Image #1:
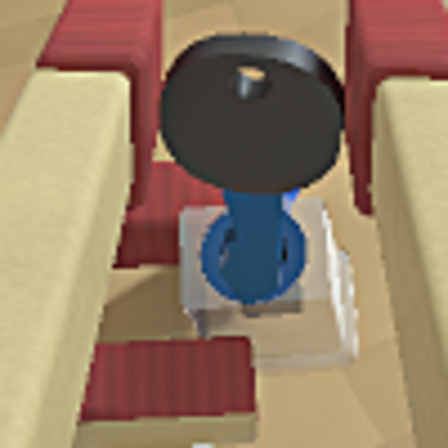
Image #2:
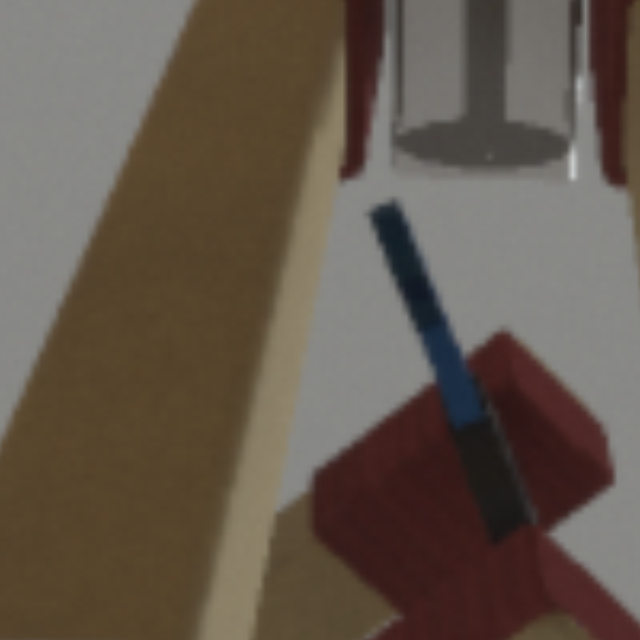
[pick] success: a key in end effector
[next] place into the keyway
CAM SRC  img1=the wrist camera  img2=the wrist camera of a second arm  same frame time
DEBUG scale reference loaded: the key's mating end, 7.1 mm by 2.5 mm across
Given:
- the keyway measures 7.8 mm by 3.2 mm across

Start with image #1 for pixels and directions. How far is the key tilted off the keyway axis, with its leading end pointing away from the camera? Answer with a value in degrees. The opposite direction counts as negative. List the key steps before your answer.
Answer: Leading end at (247, 294)
30 mm back along its center line: (252, 98)
If it were straight, that would be at (203, 186)
The difference has a component of 75.4 px away from the camera
At about 8.88 px/mm, that's 75.4 / 8.88 = 8.5 mm
Its tail end leans asin(8.5 / 30) = 16° that way, so its leading end points towards the camera
Final answer: -16

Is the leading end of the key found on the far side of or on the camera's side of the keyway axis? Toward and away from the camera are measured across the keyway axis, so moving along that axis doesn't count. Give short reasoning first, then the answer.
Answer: Image #1: leading end at (247, 294), keyway at (253, 252)
Image #2: leading end at (384, 210), keyway at (483, 143)
Let g be the gap along the axis, d the offset away from image #1's camera, and s the offset to the right in image #1
s ≈ -2.5 mm
In image #1 it looks -4.3 mm out along the axis: 0.4 g + 0.92 d + 0.02 s = -4.3
In image #2 it looks 5.4 mm out along the axis: 0.96 g + 0.08 d - 0.27 s = 5.4
Solving: g = 5.5 mm, d = -7.0 mm
Final answer: Camera's side

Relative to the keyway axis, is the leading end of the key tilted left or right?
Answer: Left

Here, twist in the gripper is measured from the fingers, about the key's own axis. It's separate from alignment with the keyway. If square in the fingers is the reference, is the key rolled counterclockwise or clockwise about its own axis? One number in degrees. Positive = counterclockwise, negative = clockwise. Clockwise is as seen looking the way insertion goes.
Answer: -6

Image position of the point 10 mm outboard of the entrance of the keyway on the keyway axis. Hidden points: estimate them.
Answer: (241, 219)

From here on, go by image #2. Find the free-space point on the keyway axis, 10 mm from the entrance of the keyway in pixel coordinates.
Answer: (480, 267)

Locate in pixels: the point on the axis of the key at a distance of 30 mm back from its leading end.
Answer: (509, 513)

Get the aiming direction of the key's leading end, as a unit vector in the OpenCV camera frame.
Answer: [-0.34, -0.86, -0.38]

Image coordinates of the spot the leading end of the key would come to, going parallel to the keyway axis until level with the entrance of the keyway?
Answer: (385, 141)

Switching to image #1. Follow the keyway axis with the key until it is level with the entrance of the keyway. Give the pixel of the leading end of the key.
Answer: (254, 311)
